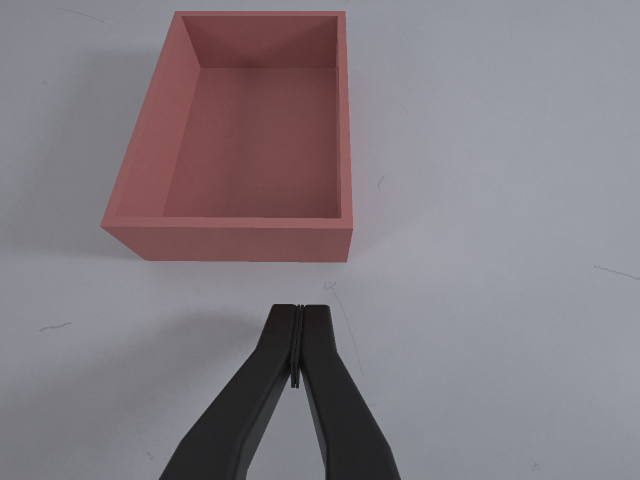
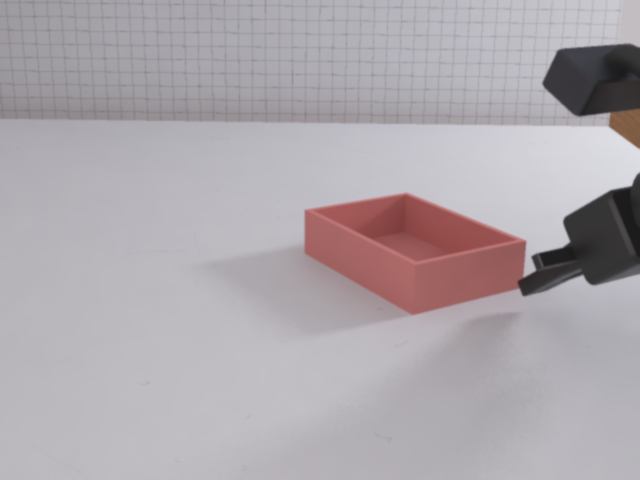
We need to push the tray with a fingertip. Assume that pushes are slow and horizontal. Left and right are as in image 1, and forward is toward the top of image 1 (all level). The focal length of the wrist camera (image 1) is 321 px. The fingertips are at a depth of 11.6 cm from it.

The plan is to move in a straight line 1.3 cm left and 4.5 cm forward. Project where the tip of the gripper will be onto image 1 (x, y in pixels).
[272, 209]

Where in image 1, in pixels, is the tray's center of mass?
[255, 133]

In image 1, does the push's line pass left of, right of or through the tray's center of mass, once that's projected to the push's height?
Through it

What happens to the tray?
It slides along with almost no turn.
